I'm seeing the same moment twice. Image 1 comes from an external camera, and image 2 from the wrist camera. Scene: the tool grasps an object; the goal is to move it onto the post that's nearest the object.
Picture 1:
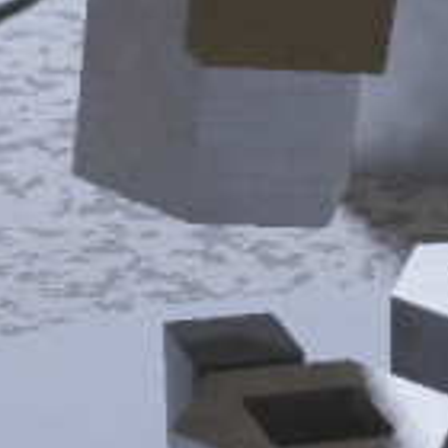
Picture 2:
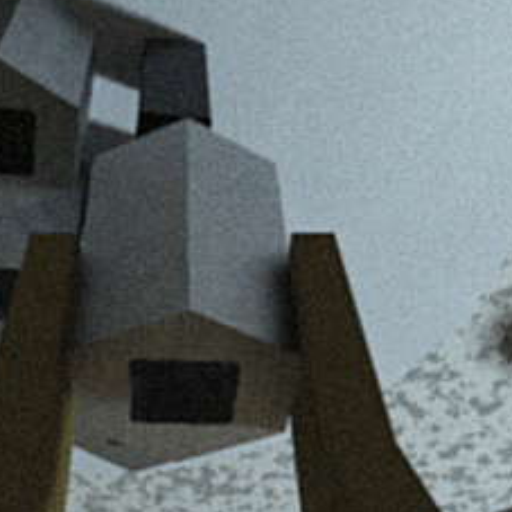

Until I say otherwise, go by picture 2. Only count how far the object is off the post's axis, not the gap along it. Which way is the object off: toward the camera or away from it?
Toward the camera, 1 mm.

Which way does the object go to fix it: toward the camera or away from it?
Away from the camera, 1 mm.

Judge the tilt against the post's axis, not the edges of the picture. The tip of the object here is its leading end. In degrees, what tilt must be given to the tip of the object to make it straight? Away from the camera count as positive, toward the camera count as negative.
+8°

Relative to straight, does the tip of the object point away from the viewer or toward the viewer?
toward

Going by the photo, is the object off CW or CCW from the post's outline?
It's off 4° CCW.

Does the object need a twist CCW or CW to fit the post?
It needs a 4° twist CW.

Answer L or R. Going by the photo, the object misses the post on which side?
R
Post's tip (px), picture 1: (234, 338)
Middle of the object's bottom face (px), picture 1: (212, 183)
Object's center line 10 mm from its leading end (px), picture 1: (222, 92)
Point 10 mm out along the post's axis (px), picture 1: (231, 253)
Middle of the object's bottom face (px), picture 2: (182, 198)
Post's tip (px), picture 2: (171, 146)
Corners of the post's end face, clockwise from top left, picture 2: (137, 110), (212, 117), (203, 180), (131, 174)
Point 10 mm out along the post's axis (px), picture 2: (171, 178)
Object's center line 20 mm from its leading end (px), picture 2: (182, 297)
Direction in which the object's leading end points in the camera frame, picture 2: [0.00, -0.64, 0.77]
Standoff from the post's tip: 18 mm
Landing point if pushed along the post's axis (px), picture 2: (181, 140)
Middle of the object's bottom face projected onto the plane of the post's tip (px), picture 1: (217, 334)

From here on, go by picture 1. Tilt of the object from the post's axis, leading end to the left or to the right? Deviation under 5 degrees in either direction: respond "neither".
Left

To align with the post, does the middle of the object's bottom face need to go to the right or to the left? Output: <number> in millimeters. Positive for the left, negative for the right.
-2

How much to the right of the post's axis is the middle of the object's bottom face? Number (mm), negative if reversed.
-2

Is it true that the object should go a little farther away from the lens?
No

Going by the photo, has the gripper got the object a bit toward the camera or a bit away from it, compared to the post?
A bit away from the camera, 1 mm.

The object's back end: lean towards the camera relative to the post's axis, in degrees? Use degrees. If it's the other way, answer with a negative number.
-3
